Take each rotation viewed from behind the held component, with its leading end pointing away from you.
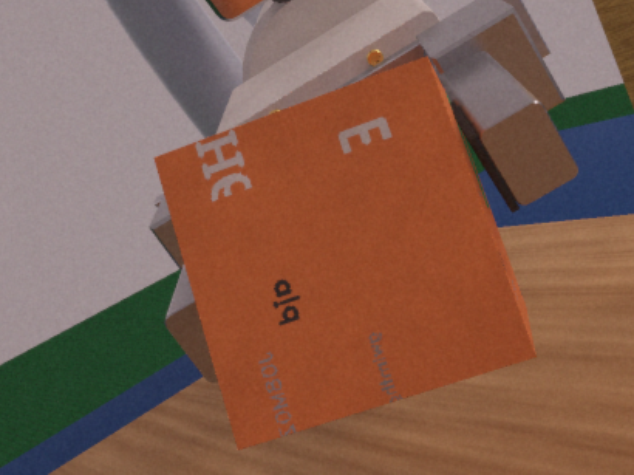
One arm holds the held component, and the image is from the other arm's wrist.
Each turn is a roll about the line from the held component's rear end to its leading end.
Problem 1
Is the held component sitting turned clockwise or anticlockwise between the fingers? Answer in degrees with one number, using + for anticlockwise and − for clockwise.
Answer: 11
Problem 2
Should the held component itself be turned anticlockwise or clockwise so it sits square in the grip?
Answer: clockwise
